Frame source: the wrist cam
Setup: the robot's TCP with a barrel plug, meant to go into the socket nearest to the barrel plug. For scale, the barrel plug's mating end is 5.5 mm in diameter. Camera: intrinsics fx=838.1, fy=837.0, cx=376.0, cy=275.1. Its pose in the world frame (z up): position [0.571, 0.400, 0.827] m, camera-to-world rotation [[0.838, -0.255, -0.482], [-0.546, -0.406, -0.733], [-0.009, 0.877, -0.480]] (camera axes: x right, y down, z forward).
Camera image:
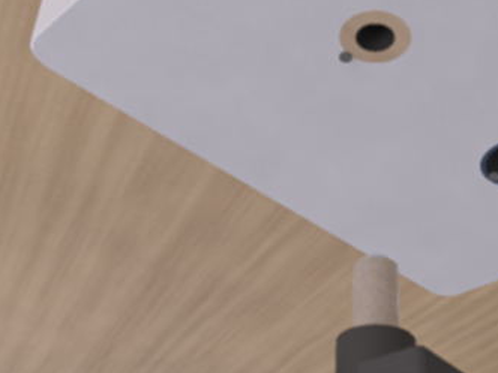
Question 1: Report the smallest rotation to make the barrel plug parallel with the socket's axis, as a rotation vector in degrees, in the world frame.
[1, -1, 0]
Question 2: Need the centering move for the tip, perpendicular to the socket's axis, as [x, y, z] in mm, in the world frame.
[1.0, 2.3, 0.0]
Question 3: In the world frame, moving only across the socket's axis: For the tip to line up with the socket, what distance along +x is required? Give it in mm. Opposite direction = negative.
+1.0
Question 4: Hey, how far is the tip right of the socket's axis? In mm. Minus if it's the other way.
+0.4
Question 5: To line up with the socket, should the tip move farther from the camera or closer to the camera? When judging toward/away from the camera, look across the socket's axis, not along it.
Closer
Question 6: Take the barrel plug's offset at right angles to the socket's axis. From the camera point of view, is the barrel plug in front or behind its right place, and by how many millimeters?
Behind, 2.5 mm
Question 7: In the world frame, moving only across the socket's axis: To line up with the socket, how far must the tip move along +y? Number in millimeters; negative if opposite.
+2.3
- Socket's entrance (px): (375, 37)
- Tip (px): (376, 262)
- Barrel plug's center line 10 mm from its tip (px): (376, 334)
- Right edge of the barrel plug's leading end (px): (391, 262)
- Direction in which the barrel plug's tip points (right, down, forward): [0.00, -0.87, 0.50]
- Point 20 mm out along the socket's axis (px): (373, 151)
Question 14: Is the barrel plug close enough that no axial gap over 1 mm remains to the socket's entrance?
No
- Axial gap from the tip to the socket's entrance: 35.2 mm
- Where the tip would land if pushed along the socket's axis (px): (378, 50)
